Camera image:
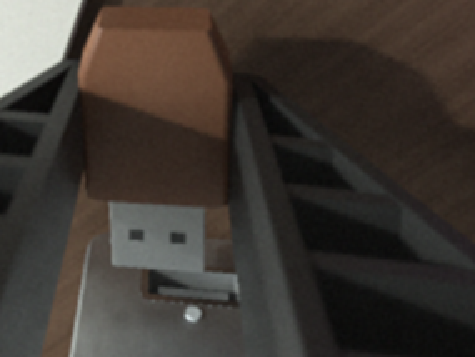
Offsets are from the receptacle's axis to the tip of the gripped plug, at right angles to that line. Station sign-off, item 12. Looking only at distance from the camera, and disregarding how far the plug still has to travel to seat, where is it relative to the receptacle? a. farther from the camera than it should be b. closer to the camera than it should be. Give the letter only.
b

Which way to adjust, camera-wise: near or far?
Far.

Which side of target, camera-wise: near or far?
Near.

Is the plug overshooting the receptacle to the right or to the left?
left

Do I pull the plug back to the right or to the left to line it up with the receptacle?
right
